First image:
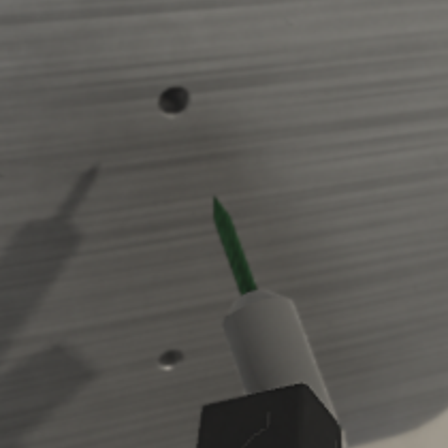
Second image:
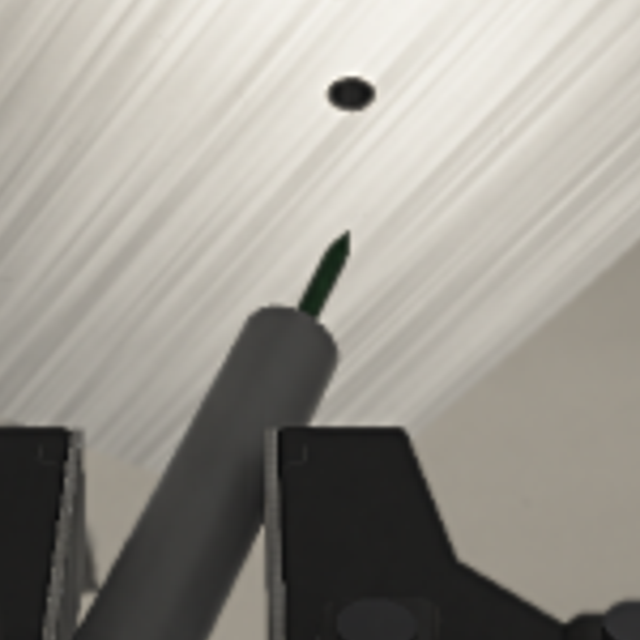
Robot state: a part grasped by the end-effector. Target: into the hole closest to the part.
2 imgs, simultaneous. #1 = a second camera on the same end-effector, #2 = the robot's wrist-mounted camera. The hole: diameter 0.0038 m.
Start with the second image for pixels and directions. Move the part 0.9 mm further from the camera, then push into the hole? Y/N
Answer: No. Tilt the part's rear end 19 degrees to the right and 10 degrees further from the camera, pivoting on its tip. Then make that move, and guide it straight in.
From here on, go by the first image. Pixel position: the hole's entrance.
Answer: (174, 102)
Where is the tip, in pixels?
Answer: (214, 196)
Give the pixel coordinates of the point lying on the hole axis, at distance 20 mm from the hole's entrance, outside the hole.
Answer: (226, 206)
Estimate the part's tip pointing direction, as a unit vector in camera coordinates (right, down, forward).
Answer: [-0.35, -0.89, 0.30]
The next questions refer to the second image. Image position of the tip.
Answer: (348, 231)
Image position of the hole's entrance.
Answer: (351, 94)
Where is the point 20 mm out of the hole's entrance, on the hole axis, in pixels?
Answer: (355, 266)
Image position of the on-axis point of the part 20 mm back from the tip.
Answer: (266, 393)
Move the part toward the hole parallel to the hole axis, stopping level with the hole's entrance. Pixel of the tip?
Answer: (345, 87)
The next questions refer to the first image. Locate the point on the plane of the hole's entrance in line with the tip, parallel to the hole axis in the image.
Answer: (170, 109)
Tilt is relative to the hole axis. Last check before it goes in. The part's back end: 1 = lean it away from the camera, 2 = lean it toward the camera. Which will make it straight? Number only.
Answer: 2
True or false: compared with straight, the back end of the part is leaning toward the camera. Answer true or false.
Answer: false
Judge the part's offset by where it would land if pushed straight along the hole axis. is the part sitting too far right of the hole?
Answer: no
